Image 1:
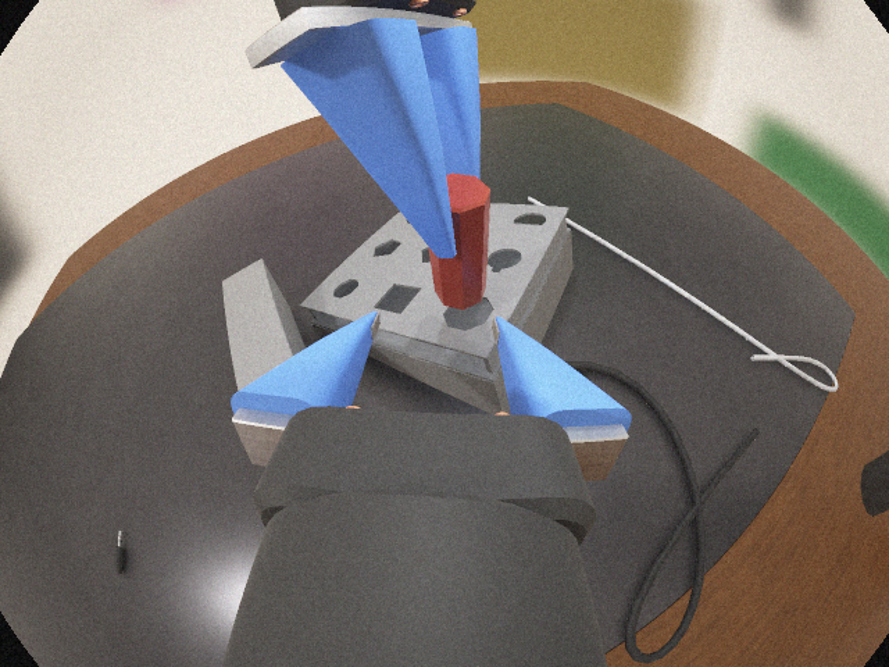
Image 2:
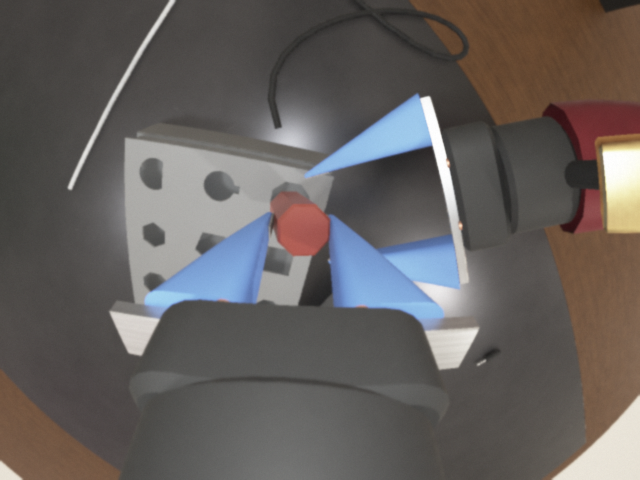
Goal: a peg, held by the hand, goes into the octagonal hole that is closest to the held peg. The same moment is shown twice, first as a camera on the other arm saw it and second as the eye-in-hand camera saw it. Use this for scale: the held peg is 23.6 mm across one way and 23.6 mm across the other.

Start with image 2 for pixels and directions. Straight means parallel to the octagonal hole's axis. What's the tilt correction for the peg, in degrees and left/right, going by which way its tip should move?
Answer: 7.7° right
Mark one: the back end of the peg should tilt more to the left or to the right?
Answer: left
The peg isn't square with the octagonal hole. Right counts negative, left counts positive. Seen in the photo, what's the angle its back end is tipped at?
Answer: -7.7°
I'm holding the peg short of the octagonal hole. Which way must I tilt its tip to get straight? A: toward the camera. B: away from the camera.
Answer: A
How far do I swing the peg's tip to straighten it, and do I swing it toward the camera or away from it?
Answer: 16.6°, toward the camera
